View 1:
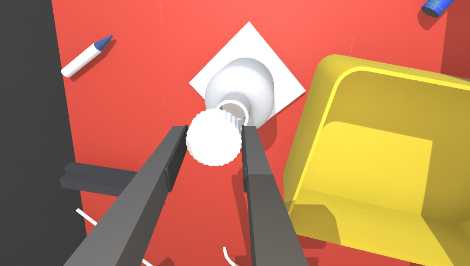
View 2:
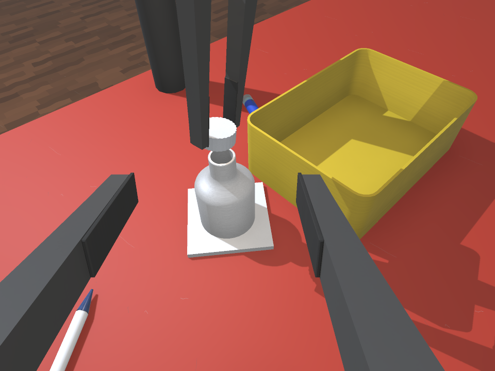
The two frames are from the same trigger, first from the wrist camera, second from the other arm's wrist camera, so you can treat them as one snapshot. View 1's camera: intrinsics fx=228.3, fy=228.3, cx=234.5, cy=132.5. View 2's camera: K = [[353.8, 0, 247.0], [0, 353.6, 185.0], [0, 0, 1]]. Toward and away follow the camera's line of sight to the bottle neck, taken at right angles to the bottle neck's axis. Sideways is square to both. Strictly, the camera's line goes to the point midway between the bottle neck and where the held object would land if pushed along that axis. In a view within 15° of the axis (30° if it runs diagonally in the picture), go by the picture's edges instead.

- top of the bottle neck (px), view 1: (231, 117)
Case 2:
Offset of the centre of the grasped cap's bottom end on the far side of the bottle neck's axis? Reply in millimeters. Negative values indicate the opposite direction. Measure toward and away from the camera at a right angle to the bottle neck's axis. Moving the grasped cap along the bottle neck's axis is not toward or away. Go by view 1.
+3.6
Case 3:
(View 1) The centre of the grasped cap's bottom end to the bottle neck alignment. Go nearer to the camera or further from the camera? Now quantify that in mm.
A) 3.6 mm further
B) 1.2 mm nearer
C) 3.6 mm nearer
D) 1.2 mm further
C
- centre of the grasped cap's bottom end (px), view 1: (215, 132)
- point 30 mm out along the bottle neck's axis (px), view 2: (218, 128)
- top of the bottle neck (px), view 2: (221, 155)
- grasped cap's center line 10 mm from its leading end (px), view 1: (214, 141)
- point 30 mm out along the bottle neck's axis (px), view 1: (221, 137)
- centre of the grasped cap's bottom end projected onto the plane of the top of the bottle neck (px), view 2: (219, 160)
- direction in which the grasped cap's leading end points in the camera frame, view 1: [0.00, -0.44, 0.90]
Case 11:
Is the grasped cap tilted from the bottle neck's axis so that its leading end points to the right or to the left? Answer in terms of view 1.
left
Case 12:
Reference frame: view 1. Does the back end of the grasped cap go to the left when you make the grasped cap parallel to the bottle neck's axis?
yes
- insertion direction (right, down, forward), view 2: [0.02, 0.66, 0.75]
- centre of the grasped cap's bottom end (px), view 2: (216, 140)
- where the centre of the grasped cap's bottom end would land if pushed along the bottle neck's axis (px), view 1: (223, 118)
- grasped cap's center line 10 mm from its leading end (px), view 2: (217, 129)
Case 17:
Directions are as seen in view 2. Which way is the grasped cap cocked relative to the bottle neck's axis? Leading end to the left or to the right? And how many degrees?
left, 6.8°
